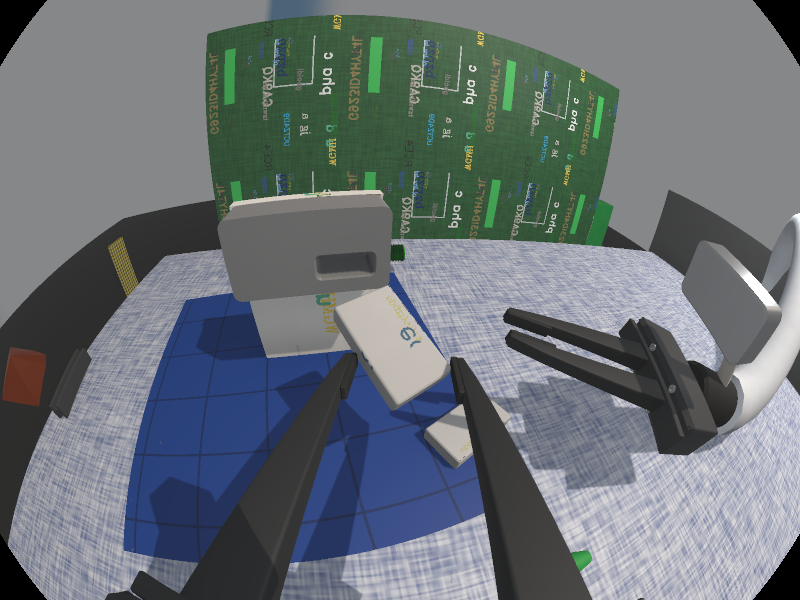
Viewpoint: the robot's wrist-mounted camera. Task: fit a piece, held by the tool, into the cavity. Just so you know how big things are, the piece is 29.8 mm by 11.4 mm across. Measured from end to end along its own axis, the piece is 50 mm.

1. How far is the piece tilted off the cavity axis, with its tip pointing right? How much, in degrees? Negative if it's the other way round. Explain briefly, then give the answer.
Tip at [361, 301]
50 mm back along its center line: [423, 390]
If it were straight, that would be at [382, 385]
The difference has a component of 42.1 px right
At about 2.64 px/mm, that's 42.1 / 2.64 = 15.9 mm
Its rear end leans asin(15.9 / 50) = 19° that way, so its tip points left
=> -19
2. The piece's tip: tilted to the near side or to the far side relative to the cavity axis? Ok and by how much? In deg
Near side, 25°
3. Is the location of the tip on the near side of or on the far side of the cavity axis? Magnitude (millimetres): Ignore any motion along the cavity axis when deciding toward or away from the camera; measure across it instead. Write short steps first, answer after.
Tip at [361, 301], cavity at [345, 266]
Gap along the axis ≈ 29.4 mm
Pushed straight in, it lands at [353, 271]
Its miss has a component of 7.1 px to the far side
Scale that way ≈ 1.59 px/mm
Offset = 7.1 / 1.59 = 4.5 mm
=> Far side, 4.5 mm
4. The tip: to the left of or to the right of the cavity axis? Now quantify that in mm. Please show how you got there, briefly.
Tip at [361, 301], cavity at [345, 266]
Gap along the axis ≈ 29.4 mm
Pushed straight in, it lands at [353, 271]
Its miss has a component of 6.7 px right
Scale that way ≈ 1.82 px/mm
Offset = 6.7 / 1.82 = 3.7 mm
=> Right, 3.7 mm
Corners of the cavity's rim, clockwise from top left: [315, 257], [374, 252], [374, 274], [317, 279]
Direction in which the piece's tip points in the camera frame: [-0.56, -0.74, 0.38]
